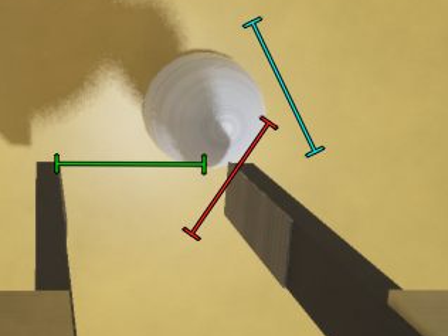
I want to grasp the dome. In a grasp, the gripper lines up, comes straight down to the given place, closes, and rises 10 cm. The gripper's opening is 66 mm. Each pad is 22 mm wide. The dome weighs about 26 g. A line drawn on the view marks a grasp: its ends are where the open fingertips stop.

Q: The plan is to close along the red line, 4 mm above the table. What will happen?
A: A finger hits the dome on the way in.
